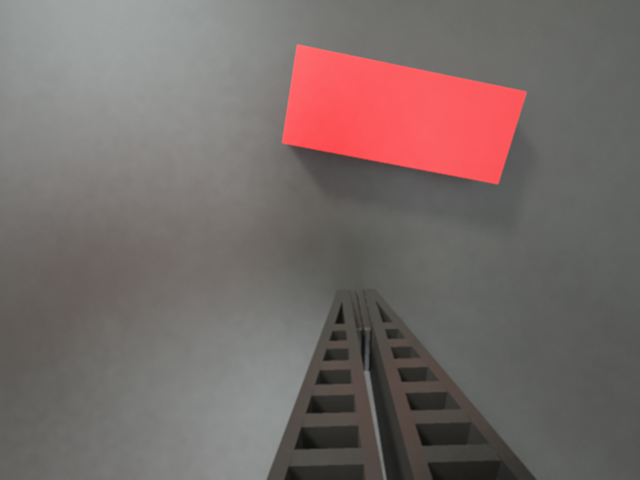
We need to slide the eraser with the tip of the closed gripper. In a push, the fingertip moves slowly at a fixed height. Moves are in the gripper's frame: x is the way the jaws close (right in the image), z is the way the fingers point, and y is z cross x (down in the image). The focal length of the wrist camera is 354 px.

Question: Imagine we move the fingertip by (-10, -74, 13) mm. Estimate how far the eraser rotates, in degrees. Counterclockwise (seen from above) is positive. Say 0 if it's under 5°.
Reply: -46

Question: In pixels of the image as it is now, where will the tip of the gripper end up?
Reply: (315, 42)

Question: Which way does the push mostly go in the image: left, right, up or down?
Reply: up
